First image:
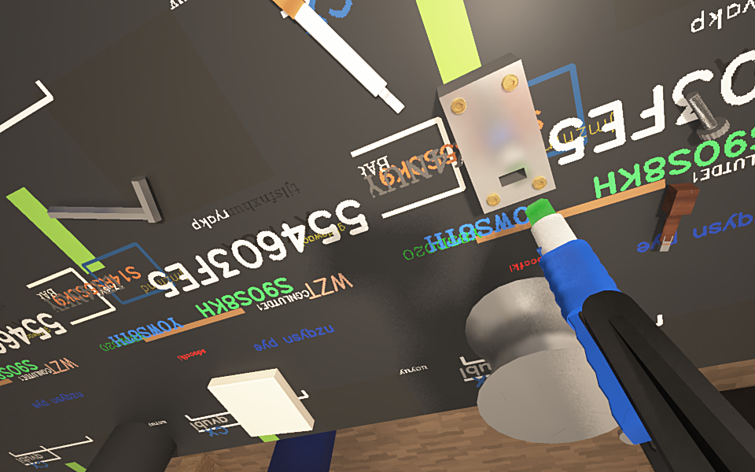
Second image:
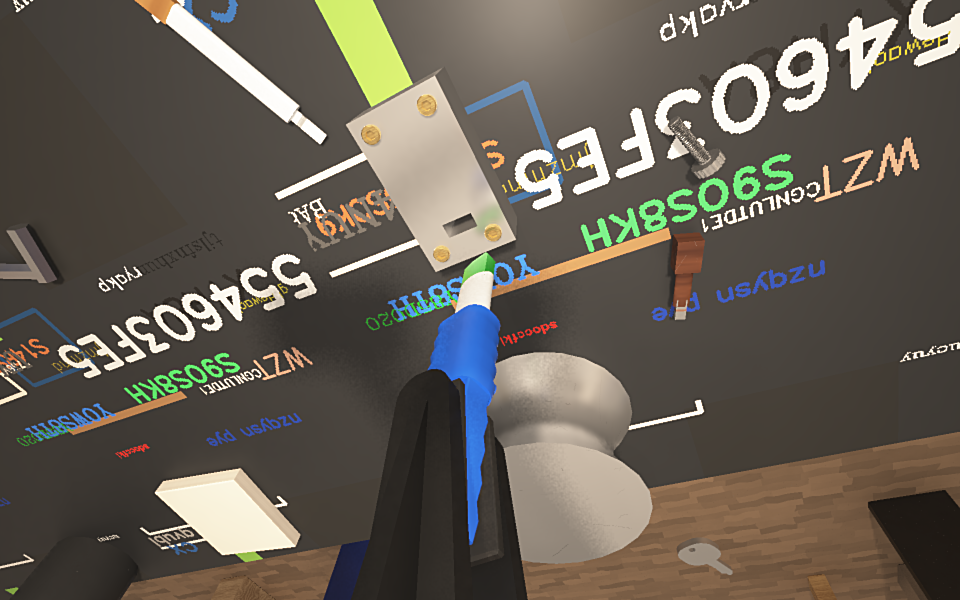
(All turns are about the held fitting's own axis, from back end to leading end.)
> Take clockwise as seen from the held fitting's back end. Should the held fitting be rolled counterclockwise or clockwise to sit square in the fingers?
clockwise

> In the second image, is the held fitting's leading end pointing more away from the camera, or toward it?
away

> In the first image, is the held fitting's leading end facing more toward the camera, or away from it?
away

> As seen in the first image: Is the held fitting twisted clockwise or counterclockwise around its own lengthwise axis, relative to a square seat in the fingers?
counterclockwise

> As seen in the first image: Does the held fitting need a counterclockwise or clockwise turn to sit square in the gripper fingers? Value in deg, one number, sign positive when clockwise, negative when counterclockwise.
+13

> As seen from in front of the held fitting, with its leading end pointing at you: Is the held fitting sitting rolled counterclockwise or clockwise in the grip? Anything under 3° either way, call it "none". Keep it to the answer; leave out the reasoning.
clockwise
